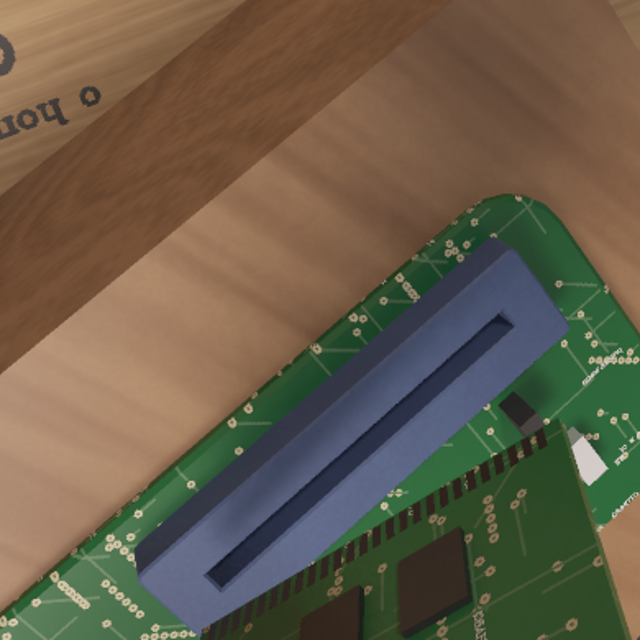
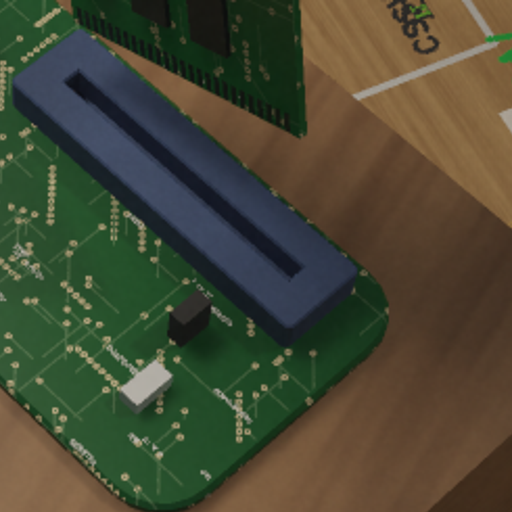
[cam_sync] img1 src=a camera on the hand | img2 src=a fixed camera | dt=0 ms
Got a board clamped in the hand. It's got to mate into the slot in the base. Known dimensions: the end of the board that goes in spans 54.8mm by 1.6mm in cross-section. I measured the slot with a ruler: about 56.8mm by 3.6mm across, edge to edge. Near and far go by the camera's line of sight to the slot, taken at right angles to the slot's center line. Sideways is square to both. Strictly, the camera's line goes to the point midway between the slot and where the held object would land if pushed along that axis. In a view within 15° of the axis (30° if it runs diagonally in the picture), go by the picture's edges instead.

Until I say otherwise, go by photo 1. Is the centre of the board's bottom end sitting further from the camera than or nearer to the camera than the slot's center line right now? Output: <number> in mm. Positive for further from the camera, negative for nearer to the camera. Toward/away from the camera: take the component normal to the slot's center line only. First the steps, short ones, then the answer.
Photo 1: leading end at (376, 530), slot at (365, 447)
Photo 2: leading end at (185, 76), slot at (181, 172)
Let g be the gap along the axis, d the offset away from photo 1's camera, and s the offset to the right in photo 1
s ≈ -4.6 mm
In photo 1 it looks 9.0 mm out along the axis: 0.55 g + 0.83 d + 0.02 s = 9.0
In photo 2 it looks 15.8 mm out along the axis: 0.57 g - 0.54 d - 0.62 s = 15.8
Solving: g = 20.3 mm, d = -2.5 mm
Final answer: -2.5
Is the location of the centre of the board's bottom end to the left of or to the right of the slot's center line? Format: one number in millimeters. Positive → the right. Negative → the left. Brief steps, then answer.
Leading end at (376, 530), slot at (365, 447)
Gap along the axis ≈ 20.4 mm
Pushed straight in, it lands at (331, 452)
Its miss has a component of 31.9 px to the left
Scale that way ≈ 6.99 px/mm
Offset = 31.9 / 6.99 = 4.6 mm
Final answer: -4.6
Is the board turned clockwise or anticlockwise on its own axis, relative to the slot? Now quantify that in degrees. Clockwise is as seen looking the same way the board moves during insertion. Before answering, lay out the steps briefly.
Across its leading end, its midline runs from (210, 629) to (556, 424)
Matched to the slot, that would run from (210, 629) to (556, 424)
So it's rolled about 0°
Final answer: 0°
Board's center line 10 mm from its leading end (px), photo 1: (376, 589)
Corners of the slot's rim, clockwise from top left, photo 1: (206, 574), (503, 311), (515, 327), (222, 589)
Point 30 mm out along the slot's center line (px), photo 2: (193, 65)
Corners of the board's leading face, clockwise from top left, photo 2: (76, 24), (83, 20), (304, 133), (297, 138)
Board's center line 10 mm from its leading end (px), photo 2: (179, 25)
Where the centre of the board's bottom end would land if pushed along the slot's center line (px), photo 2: (177, 147)
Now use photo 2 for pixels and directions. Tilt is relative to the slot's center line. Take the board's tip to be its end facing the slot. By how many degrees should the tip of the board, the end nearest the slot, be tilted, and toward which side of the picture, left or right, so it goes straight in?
10° to the left
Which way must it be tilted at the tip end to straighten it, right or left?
left
